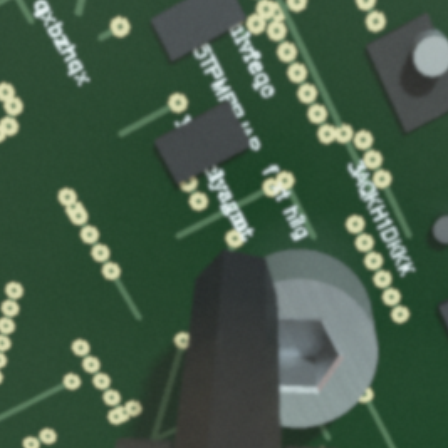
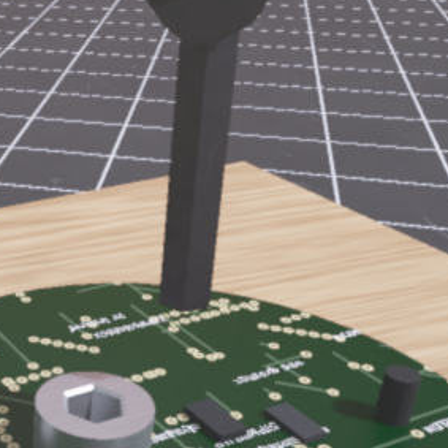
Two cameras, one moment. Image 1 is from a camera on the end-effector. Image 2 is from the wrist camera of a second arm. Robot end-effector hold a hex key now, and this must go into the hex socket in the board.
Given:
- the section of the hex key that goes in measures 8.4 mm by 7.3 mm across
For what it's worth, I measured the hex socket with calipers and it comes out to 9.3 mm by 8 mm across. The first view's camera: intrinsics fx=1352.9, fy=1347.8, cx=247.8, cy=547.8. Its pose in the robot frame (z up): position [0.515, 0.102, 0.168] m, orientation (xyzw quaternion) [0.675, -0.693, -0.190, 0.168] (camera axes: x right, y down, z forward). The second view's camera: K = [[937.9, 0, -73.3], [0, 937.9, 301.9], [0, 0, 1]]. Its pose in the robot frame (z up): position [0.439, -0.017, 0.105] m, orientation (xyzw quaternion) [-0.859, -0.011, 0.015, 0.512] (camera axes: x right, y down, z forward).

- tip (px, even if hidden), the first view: (236, 286)
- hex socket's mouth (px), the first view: (298, 355)
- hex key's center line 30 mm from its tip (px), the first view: (230, 417)
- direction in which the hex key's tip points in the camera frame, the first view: [0.01, -0.52, 0.85]
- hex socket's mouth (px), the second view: (94, 403)
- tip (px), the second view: (184, 300)
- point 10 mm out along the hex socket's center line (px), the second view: (99, 346)
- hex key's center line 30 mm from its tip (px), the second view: (203, 104)
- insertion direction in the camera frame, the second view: [0.01, 0.88, 0.48]
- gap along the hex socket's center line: 14.5 mm
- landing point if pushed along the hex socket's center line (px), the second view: (173, 382)
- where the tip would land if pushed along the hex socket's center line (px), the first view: (240, 243)

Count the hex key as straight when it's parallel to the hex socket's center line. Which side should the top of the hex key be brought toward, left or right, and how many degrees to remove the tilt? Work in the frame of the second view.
Right, 2°

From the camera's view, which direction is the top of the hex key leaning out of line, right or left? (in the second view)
Left

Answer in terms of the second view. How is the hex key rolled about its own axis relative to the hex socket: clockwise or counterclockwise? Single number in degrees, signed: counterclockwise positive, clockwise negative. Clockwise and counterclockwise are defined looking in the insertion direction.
-11

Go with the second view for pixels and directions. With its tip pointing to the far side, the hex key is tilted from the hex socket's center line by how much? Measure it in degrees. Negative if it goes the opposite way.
1

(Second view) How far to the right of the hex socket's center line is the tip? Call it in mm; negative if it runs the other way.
11.4

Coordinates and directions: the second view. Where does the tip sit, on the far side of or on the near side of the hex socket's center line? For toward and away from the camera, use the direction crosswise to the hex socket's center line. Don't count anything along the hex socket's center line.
far side

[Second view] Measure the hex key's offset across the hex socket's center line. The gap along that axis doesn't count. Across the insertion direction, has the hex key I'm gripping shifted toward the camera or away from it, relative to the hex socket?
It has shifted away from the camera.

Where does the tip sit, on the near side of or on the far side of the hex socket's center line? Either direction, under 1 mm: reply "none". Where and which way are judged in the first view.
near side

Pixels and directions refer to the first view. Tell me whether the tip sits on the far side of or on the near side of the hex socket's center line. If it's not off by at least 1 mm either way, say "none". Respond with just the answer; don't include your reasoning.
near side
